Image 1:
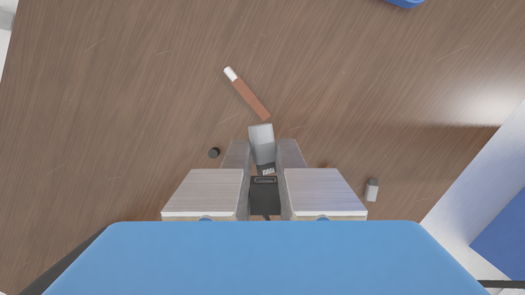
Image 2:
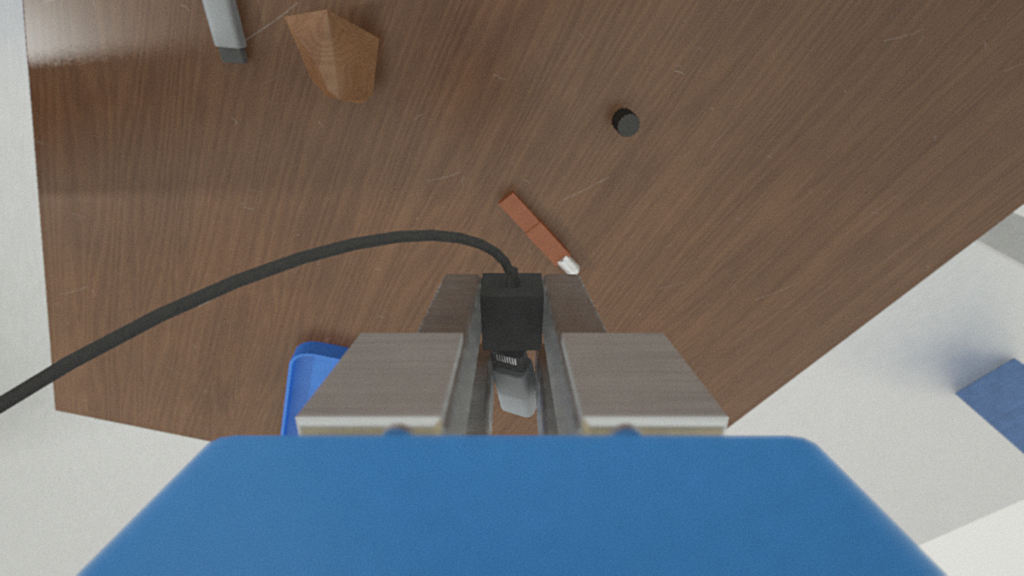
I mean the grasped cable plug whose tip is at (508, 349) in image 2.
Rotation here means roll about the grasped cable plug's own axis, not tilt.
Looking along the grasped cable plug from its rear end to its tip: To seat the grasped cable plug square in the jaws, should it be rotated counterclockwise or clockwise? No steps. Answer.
clockwise
